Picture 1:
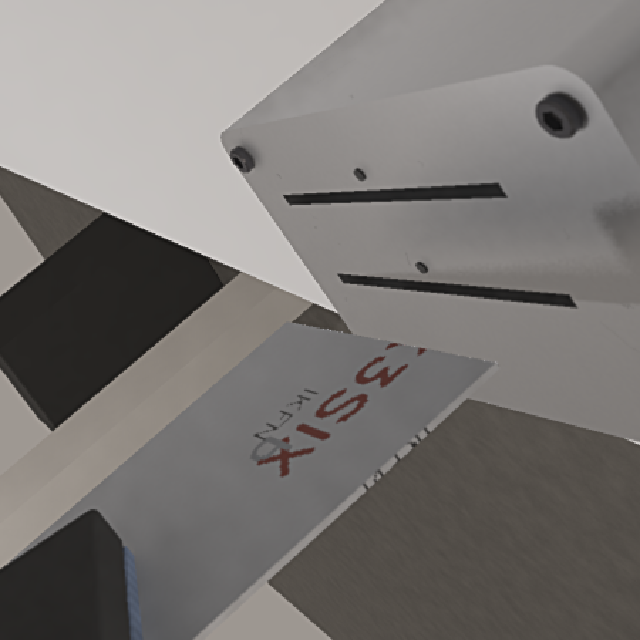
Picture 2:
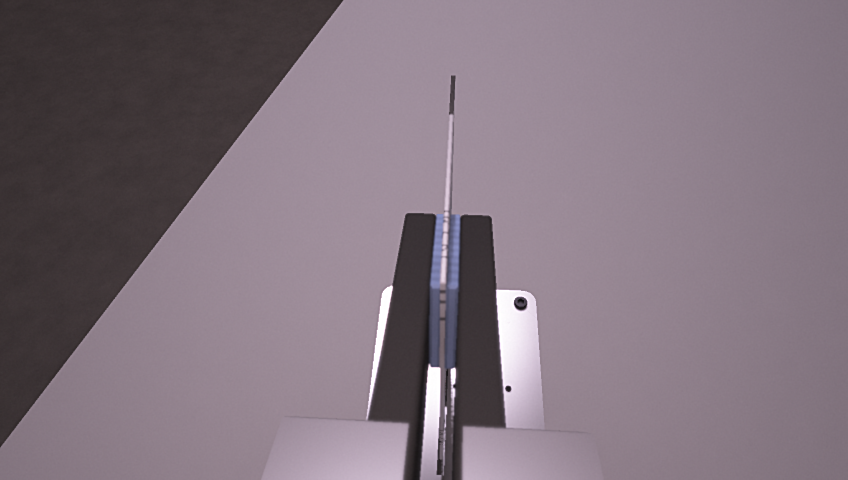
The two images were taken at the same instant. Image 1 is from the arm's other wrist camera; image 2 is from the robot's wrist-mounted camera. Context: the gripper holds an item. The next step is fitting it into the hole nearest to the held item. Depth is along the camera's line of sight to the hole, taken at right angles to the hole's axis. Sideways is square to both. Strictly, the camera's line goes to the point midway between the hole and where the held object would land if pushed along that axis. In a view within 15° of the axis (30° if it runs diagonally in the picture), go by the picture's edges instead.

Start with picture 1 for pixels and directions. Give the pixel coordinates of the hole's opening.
(436, 287)

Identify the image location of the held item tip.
(376, 340)

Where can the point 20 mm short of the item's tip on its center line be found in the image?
(272, 431)

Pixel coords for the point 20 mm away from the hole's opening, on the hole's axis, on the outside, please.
(336, 377)

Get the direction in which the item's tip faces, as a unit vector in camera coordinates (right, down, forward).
[0.76, -0.63, 0.17]

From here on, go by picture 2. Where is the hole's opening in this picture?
(444, 385)

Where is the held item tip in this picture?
(444, 368)

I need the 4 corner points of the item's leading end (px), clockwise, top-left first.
(446, 297), (449, 297), (442, 454), (439, 454)

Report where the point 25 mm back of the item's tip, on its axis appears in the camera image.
(445, 327)

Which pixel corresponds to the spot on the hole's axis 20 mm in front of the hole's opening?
(444, 356)

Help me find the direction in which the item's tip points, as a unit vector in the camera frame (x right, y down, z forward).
[0.02, 0.62, 0.78]

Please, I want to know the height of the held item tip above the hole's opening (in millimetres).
12 mm

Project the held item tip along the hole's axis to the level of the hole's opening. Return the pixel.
(444, 385)

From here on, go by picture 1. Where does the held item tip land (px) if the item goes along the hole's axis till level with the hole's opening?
(436, 287)

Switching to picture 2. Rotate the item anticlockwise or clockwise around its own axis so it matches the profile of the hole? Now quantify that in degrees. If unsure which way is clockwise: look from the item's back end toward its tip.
0°

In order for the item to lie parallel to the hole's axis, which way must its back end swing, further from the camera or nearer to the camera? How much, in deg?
0°

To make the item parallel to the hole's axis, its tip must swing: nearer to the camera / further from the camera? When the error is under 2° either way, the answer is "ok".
ok
